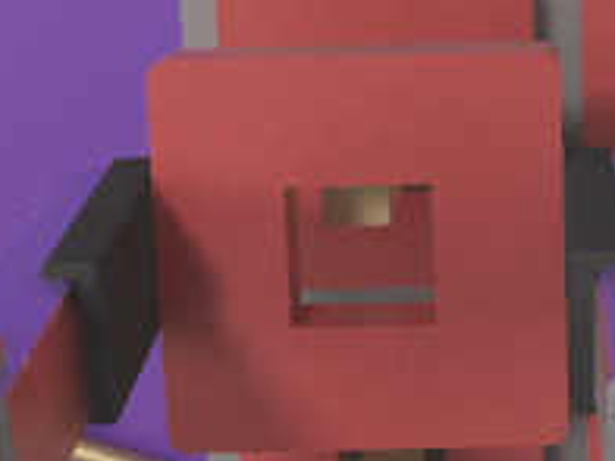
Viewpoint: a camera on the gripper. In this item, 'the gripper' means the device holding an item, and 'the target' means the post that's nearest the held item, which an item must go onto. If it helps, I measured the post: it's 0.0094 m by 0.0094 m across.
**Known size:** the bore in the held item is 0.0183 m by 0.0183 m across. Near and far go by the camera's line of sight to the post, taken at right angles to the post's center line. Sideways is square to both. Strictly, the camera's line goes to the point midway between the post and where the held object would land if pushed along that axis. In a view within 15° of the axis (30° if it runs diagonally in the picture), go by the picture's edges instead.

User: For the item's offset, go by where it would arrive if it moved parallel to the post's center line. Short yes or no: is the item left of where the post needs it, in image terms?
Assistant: No
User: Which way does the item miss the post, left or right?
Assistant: right
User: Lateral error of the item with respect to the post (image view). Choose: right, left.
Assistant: Right
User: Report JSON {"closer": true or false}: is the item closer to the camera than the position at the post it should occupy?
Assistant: {"closer": false}
